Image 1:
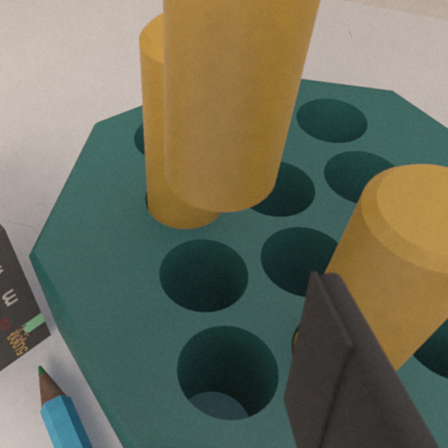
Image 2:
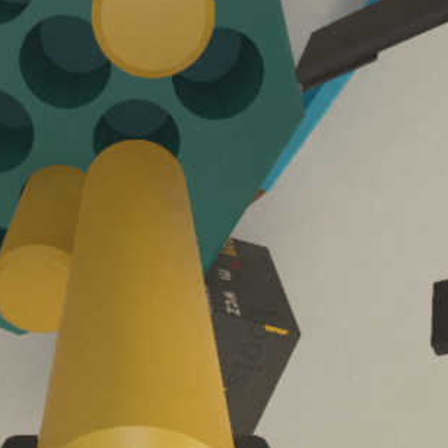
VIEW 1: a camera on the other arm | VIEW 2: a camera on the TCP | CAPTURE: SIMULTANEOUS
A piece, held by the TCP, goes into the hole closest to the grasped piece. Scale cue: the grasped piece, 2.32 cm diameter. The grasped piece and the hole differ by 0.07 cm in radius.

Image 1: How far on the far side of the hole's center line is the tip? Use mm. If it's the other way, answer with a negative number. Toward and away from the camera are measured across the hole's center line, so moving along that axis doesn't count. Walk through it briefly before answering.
Image 1: tip at (219,177), hole at (203,273)
Image 2: tip at (135,185), hole at (136,142)
Let g be the gap along the axis, d the offset away from image 1's camera, and s the offset to the right in image 1
s ≈ 1.2 mm
In image 1 it looks 20.7 mm out along the axis: 0.58 g + 0.82 d - 0.01 s = 20.7
In image 2 it looks -0.2 mm across the axis (right is positive): -0.92 d - 0.4 s = -0.2
Solving: g = 36.1 mm, d = -0.3 mm
Final answer: -0.3

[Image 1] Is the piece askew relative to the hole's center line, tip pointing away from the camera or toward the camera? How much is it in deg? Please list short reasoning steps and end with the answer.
If it were straight, the piece would be seen about 47° from end-on
It's seen about 47° from end-on
Its rear end leans 47 - 47 = 0°
Final answer: 0°
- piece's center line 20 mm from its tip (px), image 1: (229,93)
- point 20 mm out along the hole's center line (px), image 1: (208,226)
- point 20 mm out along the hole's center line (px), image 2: (136,166)
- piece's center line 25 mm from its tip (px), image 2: (135,231)
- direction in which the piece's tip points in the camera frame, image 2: [0.00, -0.45, 0.89]
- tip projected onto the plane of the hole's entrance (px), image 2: (135,138)
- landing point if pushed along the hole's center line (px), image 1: (207,275)
